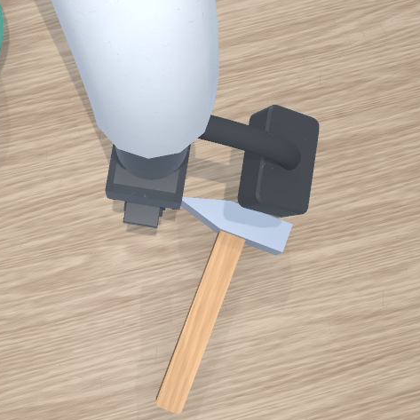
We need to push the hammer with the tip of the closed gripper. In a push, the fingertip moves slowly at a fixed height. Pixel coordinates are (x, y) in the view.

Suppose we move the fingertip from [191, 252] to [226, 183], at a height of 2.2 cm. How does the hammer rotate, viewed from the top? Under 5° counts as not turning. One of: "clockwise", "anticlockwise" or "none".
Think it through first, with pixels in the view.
In the view, it goes mostly up.
The center of mass is at [236, 233].
The push's line passes left of the center of mass.
Pushing up, left of the center of mass, turns it clockwise.
Answer: clockwise
